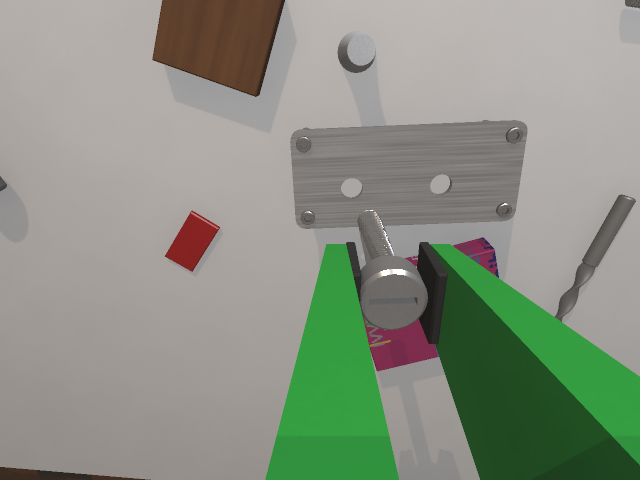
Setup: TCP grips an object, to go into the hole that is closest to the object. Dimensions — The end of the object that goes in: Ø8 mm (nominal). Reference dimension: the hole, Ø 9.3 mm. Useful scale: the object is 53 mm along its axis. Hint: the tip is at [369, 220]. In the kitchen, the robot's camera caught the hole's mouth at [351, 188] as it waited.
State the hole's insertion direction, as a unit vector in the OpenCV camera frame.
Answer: [0.00, -0.39, 0.92]
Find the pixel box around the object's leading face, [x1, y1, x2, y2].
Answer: [357, 209, 380, 230]
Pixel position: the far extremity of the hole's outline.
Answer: [354, 198]
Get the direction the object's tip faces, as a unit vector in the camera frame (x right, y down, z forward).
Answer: [0.01, -0.38, 0.92]
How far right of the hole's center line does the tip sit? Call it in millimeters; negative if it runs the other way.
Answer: +3.0
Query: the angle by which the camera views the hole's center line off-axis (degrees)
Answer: 16 degrees
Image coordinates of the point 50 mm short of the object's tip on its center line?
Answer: [391, 296]
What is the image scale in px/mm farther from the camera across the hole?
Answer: 2.3
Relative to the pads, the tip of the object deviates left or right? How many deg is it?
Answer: right, 1 degree
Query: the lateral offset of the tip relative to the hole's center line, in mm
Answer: 3.0 mm
